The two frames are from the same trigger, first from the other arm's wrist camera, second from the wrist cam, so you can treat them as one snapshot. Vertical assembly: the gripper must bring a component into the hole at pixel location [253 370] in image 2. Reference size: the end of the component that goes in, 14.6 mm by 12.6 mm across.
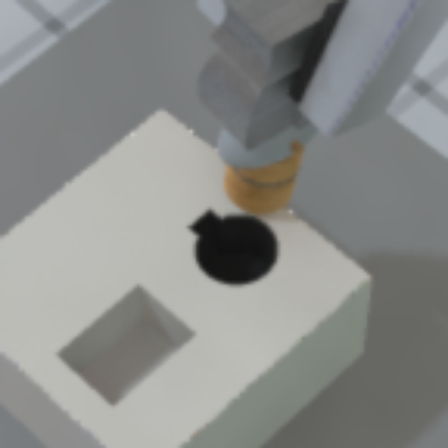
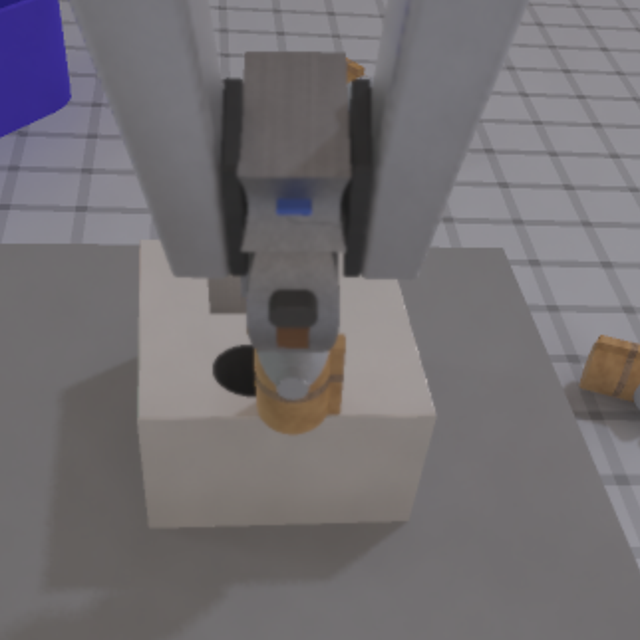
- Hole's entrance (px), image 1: [236, 249]
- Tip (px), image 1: [257, 187]
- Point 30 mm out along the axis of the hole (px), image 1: [234, 150]
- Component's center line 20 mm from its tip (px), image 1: [274, 117]
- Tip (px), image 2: [292, 408]
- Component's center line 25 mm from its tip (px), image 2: [293, 293]
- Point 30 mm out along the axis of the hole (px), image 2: [259, 212]
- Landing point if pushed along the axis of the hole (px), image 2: [292, 412]
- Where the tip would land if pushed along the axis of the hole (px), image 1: [257, 190]

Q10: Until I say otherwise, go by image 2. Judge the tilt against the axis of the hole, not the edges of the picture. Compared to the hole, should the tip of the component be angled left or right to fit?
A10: Left.

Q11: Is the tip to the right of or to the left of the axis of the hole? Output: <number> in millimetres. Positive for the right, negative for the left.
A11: 7

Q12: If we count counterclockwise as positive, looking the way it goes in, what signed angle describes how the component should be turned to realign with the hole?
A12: 6°

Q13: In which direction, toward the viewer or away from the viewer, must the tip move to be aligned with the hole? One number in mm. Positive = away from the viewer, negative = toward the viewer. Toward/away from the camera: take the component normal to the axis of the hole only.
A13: 11

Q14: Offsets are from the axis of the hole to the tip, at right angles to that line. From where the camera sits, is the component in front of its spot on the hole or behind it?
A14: in front

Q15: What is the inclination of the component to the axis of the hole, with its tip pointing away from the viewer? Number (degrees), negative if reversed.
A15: 8

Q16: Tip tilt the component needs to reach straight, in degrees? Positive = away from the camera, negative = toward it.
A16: -8°

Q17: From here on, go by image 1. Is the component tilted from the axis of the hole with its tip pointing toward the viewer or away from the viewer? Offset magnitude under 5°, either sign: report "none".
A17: none
